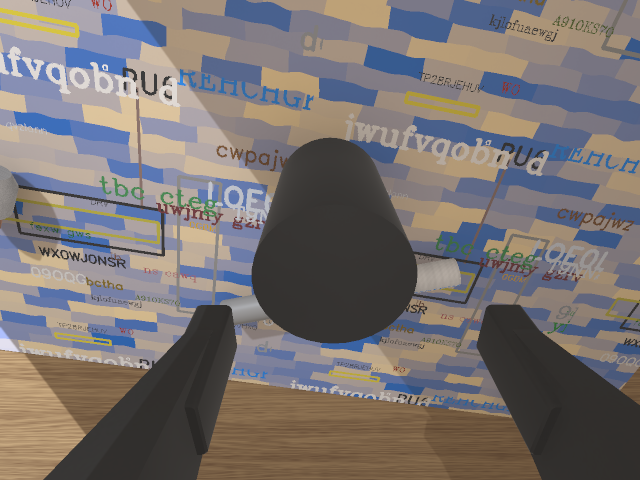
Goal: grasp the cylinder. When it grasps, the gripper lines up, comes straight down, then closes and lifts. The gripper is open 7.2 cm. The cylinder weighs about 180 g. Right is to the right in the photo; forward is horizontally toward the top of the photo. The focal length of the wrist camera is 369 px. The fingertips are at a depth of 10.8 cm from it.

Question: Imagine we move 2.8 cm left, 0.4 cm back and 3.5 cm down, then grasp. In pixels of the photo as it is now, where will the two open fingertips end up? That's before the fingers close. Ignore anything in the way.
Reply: [182, 273] and [371, 272]

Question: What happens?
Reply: A finger hits the cylinder on the way in.

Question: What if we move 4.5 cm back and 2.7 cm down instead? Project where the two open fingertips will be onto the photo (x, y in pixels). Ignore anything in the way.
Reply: [260, 367] and [433, 367]

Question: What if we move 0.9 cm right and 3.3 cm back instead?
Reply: [272, 402] and [488, 402]

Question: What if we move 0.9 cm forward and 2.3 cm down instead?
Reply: [246, 261] and [459, 261]

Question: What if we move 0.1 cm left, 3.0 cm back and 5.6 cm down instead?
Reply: [263, 296] and [418, 296]

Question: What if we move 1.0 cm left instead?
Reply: [200, 327] and [445, 326]

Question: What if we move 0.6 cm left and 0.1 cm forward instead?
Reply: [214, 323] and [460, 323]

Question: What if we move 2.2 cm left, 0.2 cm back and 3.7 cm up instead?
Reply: [93, 452] and [440, 453]
